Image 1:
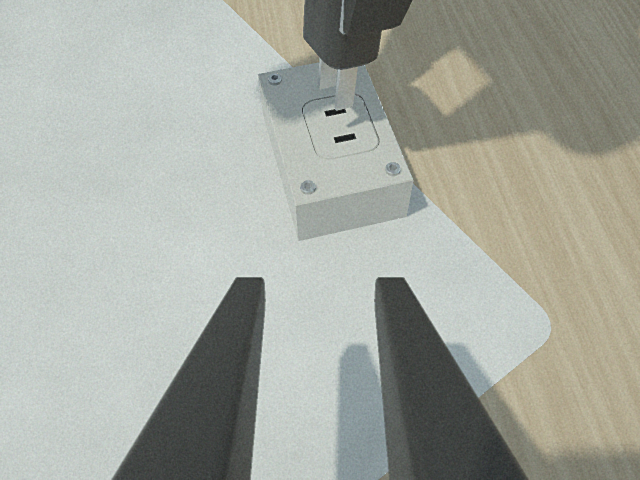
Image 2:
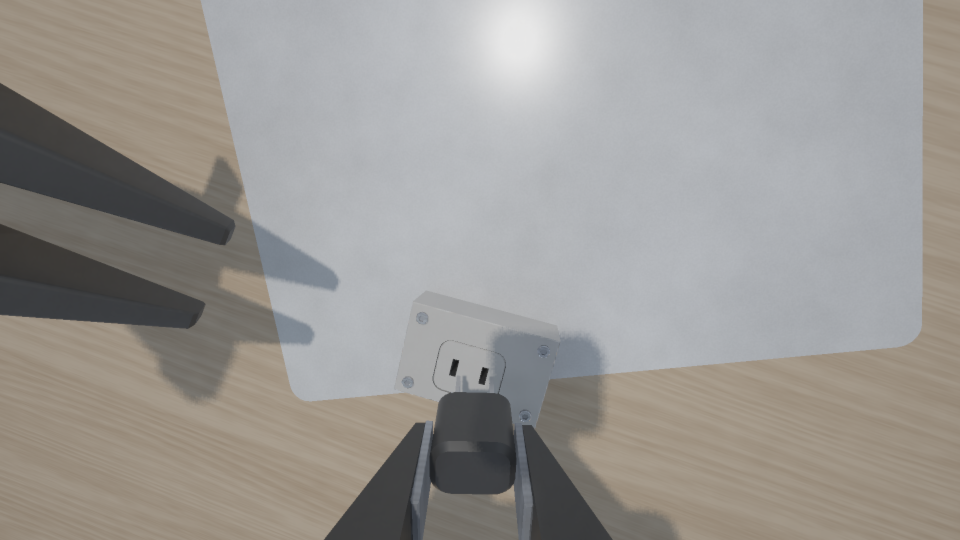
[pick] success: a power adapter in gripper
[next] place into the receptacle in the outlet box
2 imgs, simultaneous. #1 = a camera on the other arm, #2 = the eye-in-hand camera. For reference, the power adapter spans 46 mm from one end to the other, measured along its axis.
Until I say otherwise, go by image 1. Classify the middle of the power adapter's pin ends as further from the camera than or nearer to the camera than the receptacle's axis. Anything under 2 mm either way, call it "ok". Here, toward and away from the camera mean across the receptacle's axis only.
further
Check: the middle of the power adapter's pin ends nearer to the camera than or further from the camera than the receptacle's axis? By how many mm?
further, 3.4 mm
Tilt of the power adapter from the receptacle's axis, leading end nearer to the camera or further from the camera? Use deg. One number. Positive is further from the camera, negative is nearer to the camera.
-10
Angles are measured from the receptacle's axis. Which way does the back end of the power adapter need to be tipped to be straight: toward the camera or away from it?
The back end needs to be tipped toward the camera.
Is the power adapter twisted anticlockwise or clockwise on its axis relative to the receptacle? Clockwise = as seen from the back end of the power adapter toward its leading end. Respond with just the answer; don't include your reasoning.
anticlockwise
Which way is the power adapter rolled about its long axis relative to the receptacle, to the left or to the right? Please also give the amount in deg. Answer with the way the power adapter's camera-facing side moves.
right, 12°
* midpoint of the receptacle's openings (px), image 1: (340, 124)
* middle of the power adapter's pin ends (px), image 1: (334, 97)
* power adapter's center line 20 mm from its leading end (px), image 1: (339, 45)
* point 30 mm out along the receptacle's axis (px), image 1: (341, 59)
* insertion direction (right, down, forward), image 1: [0.01, 0.52, 0.85]
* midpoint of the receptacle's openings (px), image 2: (468, 371)
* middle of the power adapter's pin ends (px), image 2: (474, 382)
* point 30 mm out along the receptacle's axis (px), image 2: (455, 407)
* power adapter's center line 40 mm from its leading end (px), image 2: (472, 458)
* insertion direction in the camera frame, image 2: [0.12, -0.16, 0.98]
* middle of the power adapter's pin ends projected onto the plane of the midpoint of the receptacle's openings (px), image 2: (478, 372)
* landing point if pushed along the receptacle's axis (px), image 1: (334, 117)
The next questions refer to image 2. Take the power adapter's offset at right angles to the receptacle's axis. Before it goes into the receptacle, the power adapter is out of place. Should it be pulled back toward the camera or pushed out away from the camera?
Pushed out
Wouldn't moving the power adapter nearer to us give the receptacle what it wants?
No
